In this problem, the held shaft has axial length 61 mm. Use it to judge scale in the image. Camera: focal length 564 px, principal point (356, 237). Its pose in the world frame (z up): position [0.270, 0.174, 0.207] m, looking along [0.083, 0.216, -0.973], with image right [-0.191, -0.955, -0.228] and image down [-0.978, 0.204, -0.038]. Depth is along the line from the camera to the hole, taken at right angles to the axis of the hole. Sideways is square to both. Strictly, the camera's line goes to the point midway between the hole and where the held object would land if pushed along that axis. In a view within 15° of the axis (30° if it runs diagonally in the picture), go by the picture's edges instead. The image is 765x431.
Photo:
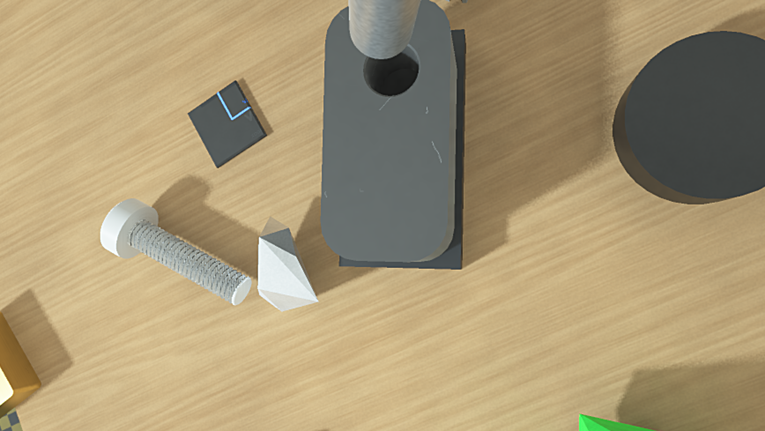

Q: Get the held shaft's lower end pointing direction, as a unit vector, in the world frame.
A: [0.06, 0.22, -0.97]

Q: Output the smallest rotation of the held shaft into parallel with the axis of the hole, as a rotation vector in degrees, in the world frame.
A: [-13, 4, 0]

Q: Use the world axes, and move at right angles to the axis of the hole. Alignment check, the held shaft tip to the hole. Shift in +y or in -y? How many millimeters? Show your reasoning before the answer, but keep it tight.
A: Move right ≈ -1.9 mm, along [0.24, -0.97, 0.00]
Move away from the camera ≈ -1.1 mm, along [0.97, 0.24, 0.00]
y: -1.9 × -0.97 + -1.1 × 0.24 = 1.6 mm
Answer: +y, 1.6 mm

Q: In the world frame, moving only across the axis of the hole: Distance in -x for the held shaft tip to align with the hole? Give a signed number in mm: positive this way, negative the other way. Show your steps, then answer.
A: Move right ≈ -1.9 mm, along [0.24, -0.97, 0.00]
Move away from the camera ≈ -1.1 mm, along [0.97, 0.24, 0.00]
x: -1.9 × 0.24 + -1.1 × 0.97 = -1.5 mm
Answer: 1.5

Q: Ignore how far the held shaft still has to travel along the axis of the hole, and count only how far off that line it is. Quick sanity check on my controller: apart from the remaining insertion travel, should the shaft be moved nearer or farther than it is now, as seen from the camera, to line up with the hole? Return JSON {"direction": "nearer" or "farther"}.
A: {"direction": "nearer"}

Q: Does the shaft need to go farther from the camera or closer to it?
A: Closer to the camera, by 1.1 mm.

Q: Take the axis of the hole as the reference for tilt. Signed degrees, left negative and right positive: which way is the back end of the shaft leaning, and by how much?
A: +11°

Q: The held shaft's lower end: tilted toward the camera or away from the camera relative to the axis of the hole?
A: away

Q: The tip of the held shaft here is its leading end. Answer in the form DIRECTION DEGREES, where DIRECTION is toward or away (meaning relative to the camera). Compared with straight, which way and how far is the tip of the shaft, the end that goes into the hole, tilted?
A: away 7

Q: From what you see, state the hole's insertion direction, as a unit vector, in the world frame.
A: [0.00, 0.00, -1.00]
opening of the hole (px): (391, 68)
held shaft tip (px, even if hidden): (380, 29)
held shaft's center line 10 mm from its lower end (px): (382, 13)
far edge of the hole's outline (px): (380, 45)
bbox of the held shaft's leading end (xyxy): [355, 4, 406, 54]
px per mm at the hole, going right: 3.5
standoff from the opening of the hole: 23.8 mm
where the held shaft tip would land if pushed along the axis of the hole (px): (395, 62)
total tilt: 13°
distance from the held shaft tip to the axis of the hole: 2.2 mm
